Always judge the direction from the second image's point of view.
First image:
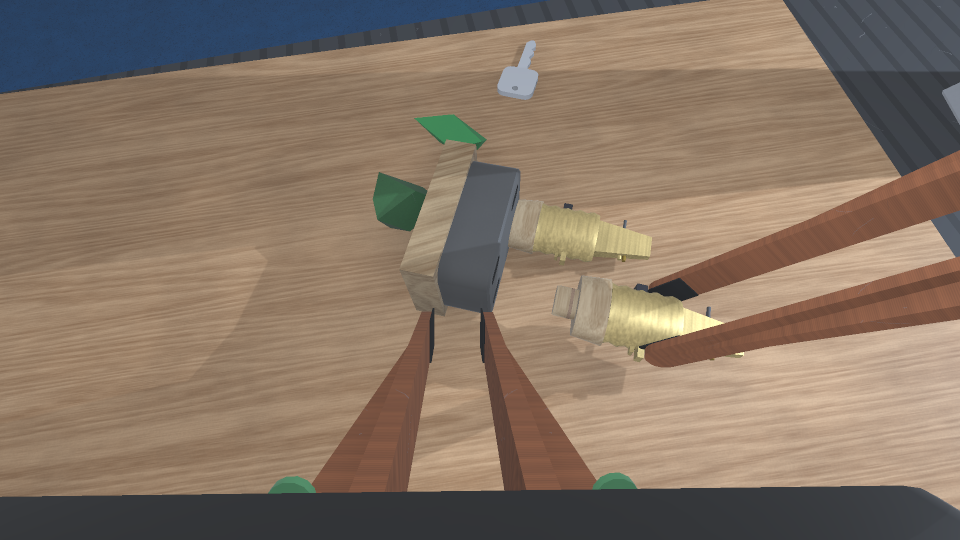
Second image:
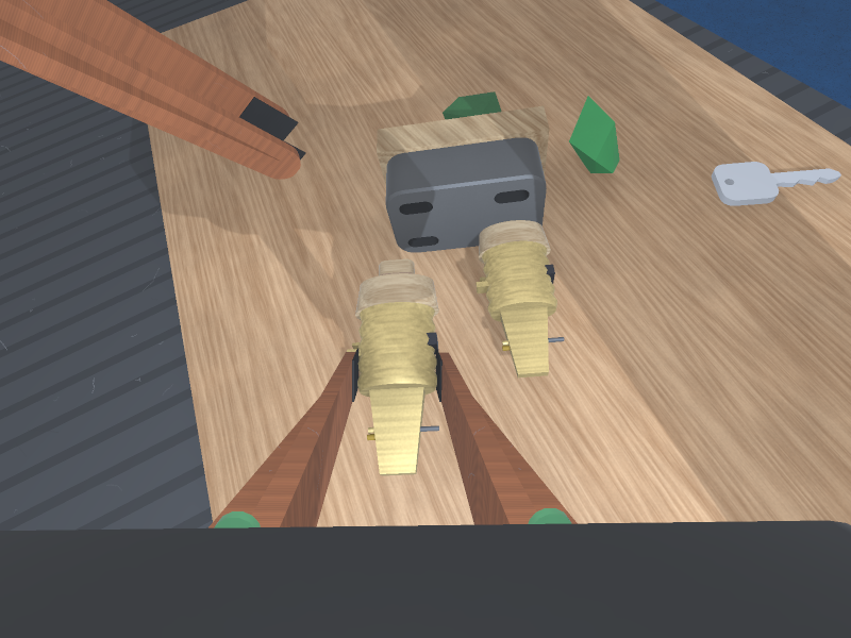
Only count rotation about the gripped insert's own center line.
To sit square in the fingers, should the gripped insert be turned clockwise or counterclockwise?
clockwise
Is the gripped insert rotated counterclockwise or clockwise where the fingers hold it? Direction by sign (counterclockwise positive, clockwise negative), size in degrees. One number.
8
